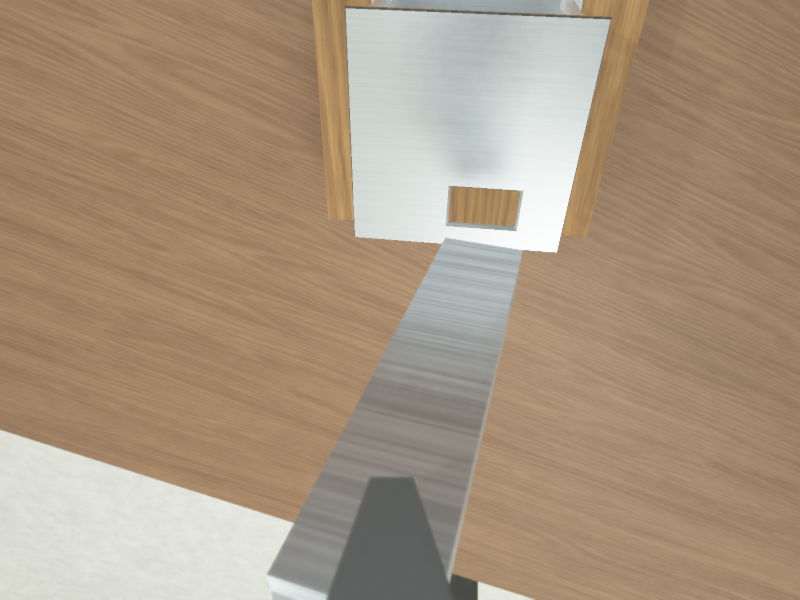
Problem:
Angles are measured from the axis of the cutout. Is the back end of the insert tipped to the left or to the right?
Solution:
left
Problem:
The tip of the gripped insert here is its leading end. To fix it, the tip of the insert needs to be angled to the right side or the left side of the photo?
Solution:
It needs to be angled to the left side.
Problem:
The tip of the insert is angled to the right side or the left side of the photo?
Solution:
It is angled to the right side.
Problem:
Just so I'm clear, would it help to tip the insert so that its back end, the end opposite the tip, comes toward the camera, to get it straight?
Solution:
No
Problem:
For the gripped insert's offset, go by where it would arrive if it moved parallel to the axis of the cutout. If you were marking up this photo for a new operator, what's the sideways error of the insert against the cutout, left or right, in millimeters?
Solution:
Left, 1 mm
